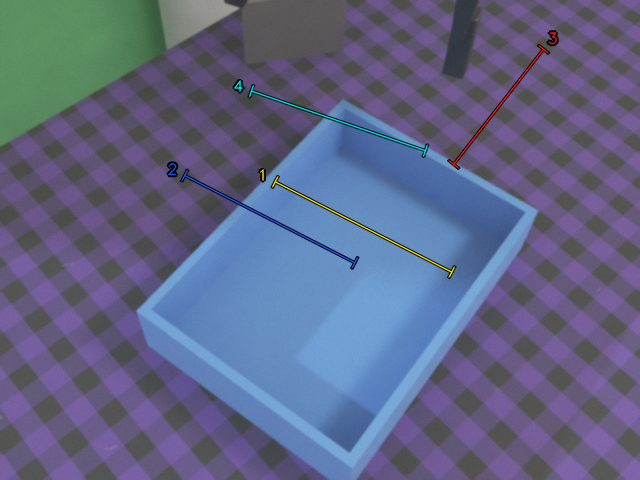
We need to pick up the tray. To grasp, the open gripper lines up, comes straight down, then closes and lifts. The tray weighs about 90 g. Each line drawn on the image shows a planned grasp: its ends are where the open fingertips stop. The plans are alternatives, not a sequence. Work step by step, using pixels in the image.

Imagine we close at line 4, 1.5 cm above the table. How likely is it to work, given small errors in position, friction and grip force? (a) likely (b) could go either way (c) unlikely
Open fingertips: (251, 91) and (425, 150)
Way in: clear.
The fingers overlap it by 1.7 cm from their tips.
They only catch its edge, so the first finger pushes it aside.
Answer: c

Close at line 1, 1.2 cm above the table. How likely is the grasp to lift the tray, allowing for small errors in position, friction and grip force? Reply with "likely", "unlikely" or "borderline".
Open fingertips: (275, 181) and (451, 272)
Way in: clear.
The fingers overlap it by 2.0 cm from their tips.
Width at the pads: 0.6 cm
Once gripped, the pads press on it head-on.
Weight: about 90 g
Center of mass: (343, 283), 5.6 cm horizontally from the middle of where it's gripped
The pads can hold that.
Answer: likely

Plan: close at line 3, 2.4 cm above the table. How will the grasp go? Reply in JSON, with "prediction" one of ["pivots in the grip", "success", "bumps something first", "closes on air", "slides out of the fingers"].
Open fingertips: (453, 164) and (543, 49)
Way in: a finger hits the tray at (440, 161).
Answer: {"prediction": "bumps something first"}
